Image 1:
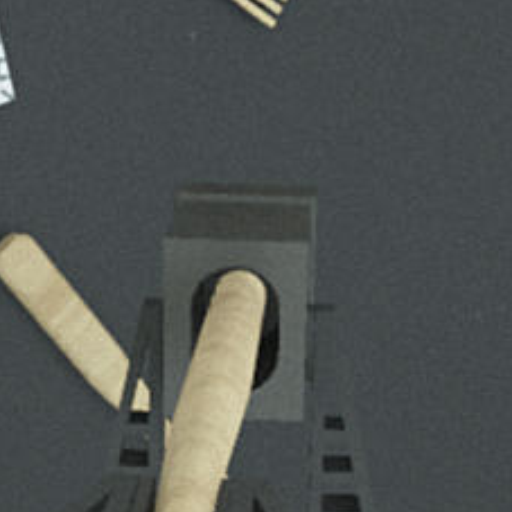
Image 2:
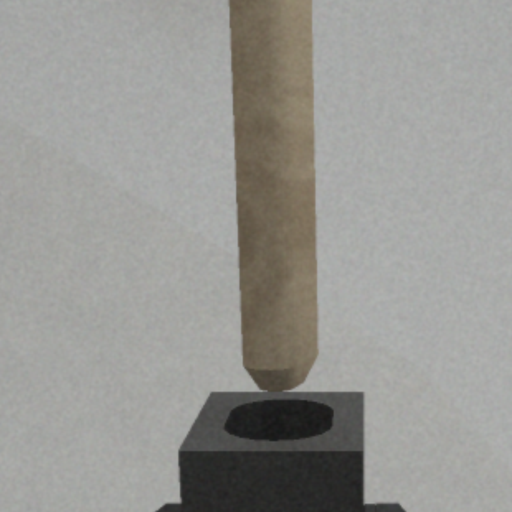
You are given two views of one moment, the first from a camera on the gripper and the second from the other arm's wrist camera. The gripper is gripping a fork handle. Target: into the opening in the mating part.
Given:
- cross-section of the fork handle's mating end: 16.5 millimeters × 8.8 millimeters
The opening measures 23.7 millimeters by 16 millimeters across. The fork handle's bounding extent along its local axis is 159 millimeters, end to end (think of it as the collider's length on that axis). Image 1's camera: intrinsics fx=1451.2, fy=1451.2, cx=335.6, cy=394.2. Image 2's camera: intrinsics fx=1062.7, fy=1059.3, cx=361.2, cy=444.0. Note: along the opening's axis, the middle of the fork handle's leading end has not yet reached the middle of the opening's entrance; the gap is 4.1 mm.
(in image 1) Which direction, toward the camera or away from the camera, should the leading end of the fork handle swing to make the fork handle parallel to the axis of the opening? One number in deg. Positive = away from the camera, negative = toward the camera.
-1

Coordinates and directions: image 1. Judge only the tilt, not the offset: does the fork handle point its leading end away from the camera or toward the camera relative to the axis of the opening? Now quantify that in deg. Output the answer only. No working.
Away, 1°

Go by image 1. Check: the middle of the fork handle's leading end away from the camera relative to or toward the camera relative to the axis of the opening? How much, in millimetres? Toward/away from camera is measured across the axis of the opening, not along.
Toward, 5 mm

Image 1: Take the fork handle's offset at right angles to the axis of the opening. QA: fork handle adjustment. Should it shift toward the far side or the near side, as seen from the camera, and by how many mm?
Far side, 5 mm

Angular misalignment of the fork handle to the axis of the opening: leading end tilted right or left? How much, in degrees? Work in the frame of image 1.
Right, 1°

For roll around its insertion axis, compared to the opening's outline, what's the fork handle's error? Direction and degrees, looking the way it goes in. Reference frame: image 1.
Clockwise 17°
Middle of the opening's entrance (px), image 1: x=235, y=331
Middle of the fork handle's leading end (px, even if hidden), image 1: x=234, y=311
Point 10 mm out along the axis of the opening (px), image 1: x=232, y=346
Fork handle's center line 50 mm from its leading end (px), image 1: x=214, y=391
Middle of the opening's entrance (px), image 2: x=280, y=418
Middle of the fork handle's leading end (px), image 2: x=282, y=384
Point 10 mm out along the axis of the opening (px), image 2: x=278, y=353
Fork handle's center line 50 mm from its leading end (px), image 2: x=272, y=40
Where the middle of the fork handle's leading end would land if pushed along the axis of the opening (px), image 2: x=282, y=410
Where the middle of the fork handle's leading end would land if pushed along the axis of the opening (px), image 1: x=235, y=305

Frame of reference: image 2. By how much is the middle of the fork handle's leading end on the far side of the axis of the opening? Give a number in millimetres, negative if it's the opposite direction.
5

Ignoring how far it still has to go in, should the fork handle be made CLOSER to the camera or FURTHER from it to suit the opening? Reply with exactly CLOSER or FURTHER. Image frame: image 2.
CLOSER
